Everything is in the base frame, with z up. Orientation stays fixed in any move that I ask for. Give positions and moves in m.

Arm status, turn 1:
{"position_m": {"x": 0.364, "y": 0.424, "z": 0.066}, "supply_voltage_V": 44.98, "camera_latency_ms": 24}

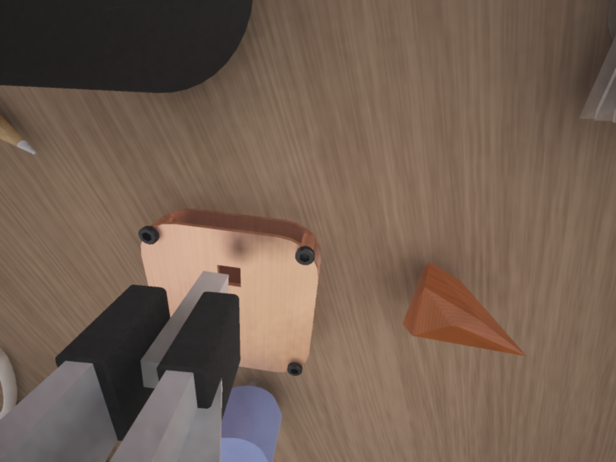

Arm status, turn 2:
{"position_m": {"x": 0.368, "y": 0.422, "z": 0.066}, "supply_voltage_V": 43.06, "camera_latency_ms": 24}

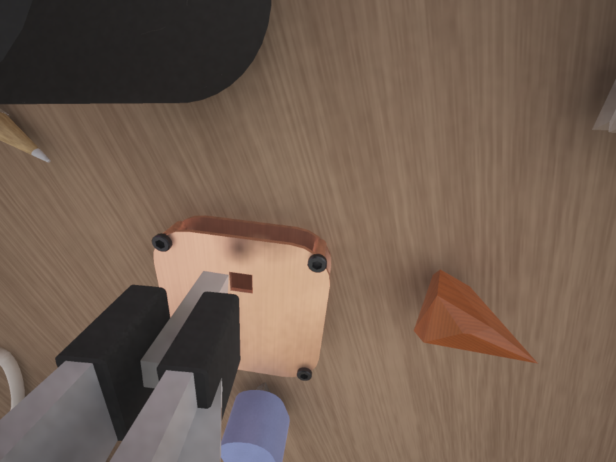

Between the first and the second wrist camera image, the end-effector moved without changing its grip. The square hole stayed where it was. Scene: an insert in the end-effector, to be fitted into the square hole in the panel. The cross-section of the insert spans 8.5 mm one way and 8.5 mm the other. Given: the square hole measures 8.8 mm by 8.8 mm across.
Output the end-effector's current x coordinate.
0.368 m
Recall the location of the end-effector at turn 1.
{"x": 0.364, "y": 0.424, "z": 0.066}
